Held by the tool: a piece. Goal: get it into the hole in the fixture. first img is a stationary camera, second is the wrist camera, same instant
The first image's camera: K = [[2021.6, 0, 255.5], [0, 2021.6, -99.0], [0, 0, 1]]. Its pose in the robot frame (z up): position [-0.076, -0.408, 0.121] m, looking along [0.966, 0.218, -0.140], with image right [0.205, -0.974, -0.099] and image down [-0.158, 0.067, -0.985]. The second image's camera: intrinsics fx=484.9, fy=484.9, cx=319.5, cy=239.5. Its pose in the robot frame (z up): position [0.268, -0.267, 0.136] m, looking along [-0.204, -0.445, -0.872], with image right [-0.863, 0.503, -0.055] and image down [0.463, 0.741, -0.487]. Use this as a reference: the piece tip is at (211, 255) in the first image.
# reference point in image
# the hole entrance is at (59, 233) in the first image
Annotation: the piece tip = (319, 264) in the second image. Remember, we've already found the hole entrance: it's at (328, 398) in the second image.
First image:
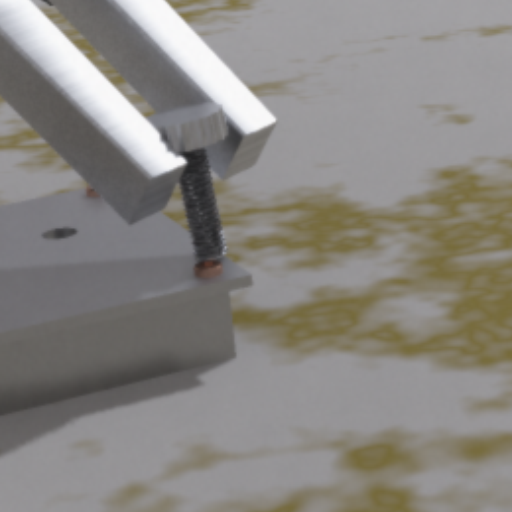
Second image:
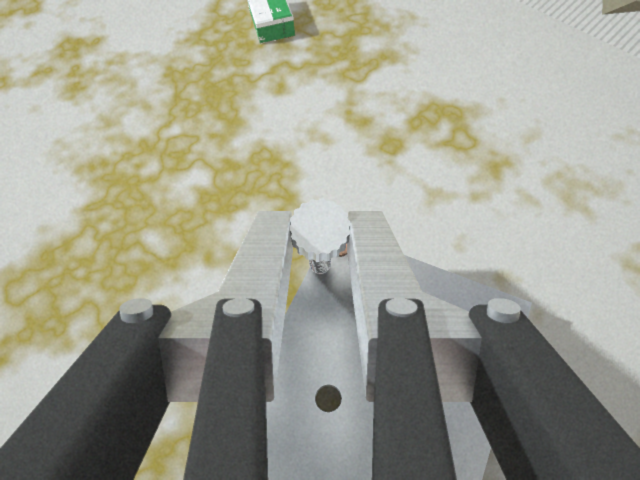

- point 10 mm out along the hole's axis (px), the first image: (53, 180)
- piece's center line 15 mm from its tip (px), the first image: (193, 171)
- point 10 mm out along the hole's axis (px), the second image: (326, 389)
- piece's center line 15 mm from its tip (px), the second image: (319, 242)
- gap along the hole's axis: 0 mm
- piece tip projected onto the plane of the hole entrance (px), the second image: (320, 265)
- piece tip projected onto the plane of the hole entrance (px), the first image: (211, 258)
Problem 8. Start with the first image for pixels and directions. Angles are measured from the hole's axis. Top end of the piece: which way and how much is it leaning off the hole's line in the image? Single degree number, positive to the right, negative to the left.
-6°
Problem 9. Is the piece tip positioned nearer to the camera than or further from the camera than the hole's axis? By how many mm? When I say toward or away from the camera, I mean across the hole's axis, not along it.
25 mm nearer
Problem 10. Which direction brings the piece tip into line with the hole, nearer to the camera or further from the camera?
further
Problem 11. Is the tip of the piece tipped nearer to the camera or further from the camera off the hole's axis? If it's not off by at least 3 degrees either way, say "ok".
ok
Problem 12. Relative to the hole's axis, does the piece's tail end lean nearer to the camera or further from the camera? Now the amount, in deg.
2 degrees further
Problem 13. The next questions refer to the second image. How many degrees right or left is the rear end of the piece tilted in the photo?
2° right.
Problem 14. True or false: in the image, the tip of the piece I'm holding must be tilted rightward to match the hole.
True
